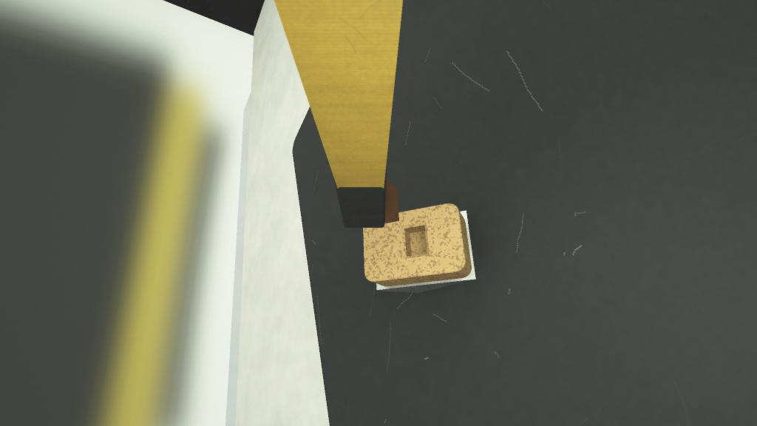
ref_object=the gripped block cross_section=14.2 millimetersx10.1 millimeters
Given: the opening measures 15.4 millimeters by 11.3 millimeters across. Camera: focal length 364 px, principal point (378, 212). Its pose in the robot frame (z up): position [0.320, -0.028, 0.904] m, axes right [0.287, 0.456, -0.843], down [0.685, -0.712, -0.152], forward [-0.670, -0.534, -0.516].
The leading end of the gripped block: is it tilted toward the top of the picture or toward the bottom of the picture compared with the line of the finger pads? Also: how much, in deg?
Hard to tell from this view: somewhere between 24.0° up and 19.0° down. A closer look or another angle would help.
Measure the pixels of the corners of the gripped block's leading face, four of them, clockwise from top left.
(379, 198), (397, 194), (397, 220), (380, 223)
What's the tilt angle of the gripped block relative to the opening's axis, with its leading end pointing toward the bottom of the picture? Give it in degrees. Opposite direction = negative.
6.4
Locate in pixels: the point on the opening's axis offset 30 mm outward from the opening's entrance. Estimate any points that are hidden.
(395, 224)
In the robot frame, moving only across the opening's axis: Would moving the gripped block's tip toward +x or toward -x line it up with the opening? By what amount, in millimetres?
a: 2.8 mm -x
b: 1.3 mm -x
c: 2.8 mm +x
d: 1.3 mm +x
c
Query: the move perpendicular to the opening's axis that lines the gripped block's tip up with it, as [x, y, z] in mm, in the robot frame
[2.8, -2.4, 0.6]
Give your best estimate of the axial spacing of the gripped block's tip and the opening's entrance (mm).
40.4
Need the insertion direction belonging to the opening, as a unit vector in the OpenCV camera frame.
[0.38, 0.31, 0.87]
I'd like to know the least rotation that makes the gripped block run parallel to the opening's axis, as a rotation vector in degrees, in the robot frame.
[0, 6, -4]
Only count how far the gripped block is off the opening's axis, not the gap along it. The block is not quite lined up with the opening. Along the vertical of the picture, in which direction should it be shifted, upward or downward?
Downward
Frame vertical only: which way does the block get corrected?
Toward the bottom
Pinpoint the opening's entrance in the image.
(414, 240)
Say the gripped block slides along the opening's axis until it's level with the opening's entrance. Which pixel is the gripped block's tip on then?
(416, 233)
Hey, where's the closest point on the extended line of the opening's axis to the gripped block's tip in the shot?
(386, 217)
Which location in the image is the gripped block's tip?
(388, 209)
